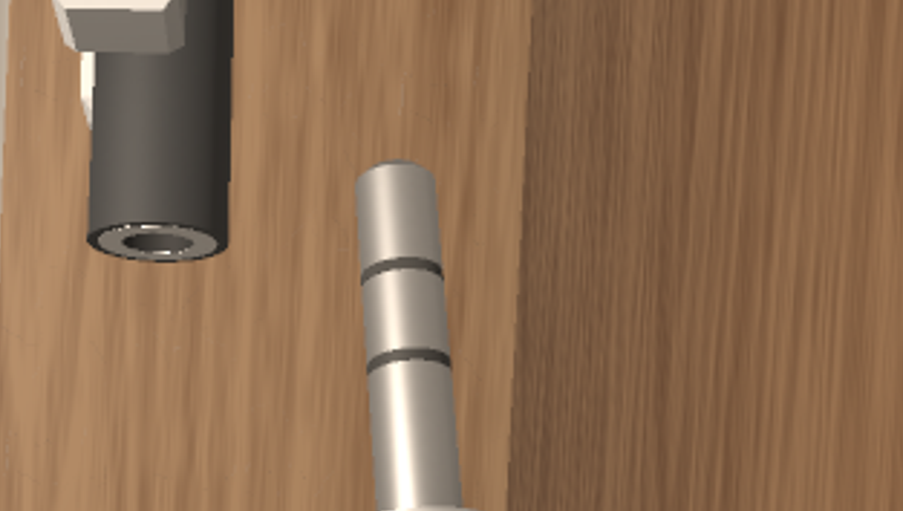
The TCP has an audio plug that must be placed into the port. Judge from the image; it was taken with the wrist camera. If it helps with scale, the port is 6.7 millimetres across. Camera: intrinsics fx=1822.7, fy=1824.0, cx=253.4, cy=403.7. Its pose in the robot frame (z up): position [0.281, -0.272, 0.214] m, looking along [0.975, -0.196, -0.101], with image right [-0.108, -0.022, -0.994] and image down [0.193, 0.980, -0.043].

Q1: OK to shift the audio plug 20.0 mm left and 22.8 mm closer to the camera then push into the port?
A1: Not yet. That move goes the wrong way. Tilt the audio plug's back end 3.3° left and 10.7° farther from the camera, pivoting on its leading end. Move the audio plug 20.0 mm left and 22.8 mm farther from the camera. Then slide it straight in.
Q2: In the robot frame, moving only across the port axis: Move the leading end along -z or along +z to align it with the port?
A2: +z
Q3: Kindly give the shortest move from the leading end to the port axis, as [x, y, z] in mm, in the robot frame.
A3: [24.9, 0.0, 17.4]
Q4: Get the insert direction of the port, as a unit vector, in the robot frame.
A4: [0.00, -1.00, 0.00]
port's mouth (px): (157, 243)
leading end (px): (394, 173)
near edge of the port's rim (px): (155, 232)
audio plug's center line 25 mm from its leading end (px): (416, 469)
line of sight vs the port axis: 73.7°
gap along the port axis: 0.6 mm
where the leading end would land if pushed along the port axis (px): (394, 166)
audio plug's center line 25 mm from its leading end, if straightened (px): (392, 485)
